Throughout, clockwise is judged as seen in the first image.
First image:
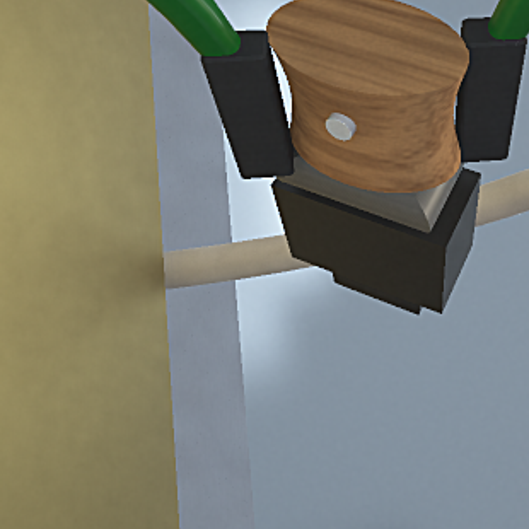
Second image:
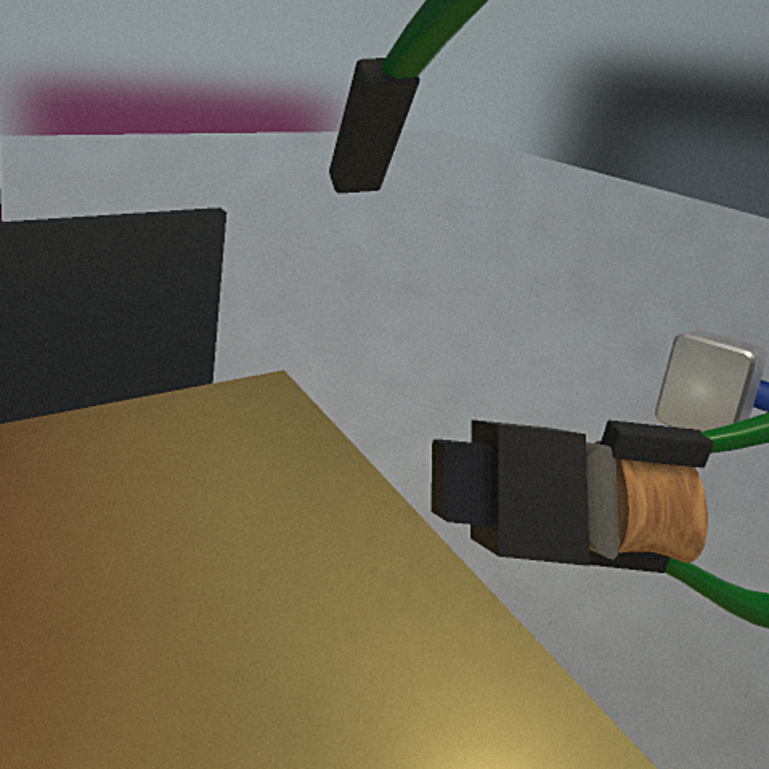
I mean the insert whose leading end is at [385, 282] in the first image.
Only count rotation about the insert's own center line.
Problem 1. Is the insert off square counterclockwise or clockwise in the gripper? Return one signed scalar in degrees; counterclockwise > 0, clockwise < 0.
-29

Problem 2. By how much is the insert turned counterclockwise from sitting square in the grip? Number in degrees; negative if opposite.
-29
